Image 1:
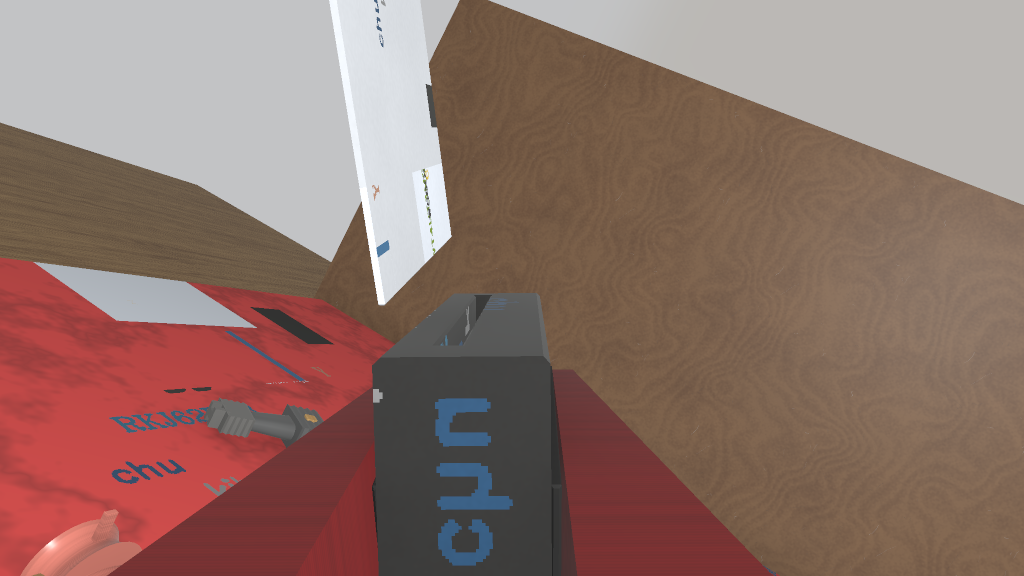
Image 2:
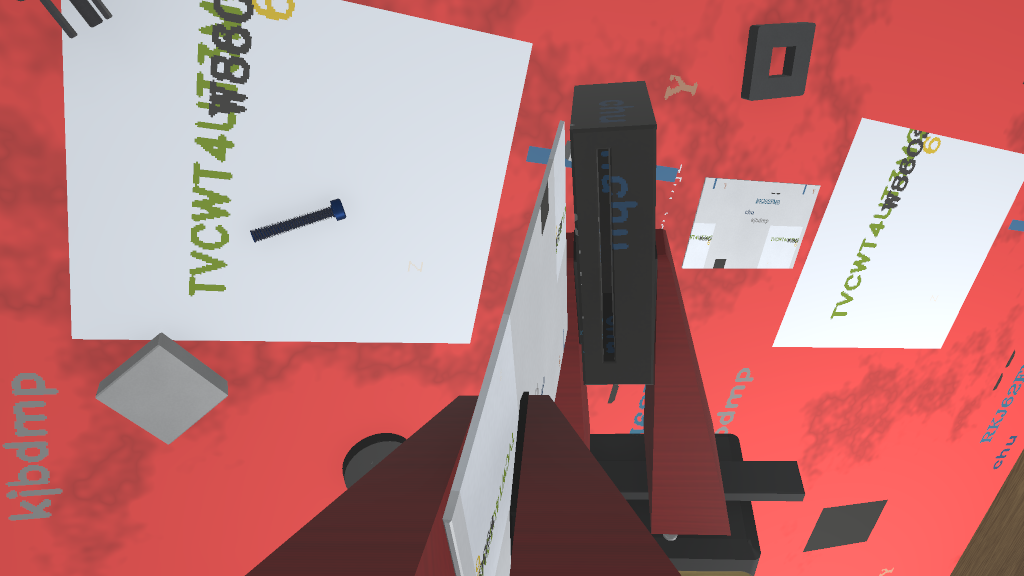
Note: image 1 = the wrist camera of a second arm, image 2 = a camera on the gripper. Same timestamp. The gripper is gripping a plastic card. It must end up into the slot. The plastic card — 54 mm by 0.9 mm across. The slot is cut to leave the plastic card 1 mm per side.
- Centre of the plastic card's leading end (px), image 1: [423, 264]
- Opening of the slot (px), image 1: [470, 313]
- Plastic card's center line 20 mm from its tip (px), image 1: [406, 144]
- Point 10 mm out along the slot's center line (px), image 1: [469, 248]
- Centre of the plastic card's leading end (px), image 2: [564, 236]
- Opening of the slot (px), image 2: [606, 265]
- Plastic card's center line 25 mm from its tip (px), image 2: [547, 312]
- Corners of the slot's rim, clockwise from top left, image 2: [596, 149], [609, 149], [614, 362], [603, 362]
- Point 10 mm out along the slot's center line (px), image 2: [607, 287]
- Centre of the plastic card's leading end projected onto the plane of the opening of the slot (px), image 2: [565, 222]
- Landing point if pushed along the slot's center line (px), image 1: [424, 305]
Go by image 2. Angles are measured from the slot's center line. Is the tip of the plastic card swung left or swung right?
It's swung right.
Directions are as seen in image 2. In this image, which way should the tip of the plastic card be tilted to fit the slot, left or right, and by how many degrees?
Left, 5 degrees
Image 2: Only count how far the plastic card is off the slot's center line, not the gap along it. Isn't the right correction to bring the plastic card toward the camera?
No
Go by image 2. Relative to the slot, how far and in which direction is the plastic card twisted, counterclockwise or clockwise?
It's twisted 3° clockwise.
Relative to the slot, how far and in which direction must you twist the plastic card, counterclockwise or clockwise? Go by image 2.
Twist it 3° counterclockwise.
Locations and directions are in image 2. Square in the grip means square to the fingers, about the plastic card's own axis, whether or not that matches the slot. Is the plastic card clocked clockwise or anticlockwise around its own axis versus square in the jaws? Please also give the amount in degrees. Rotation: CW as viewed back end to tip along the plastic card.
1° anticlockwise
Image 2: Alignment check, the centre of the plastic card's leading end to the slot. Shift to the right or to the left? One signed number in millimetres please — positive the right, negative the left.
10
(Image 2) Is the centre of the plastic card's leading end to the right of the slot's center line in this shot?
No
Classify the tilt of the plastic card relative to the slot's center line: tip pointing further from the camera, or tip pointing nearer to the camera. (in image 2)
Nearer
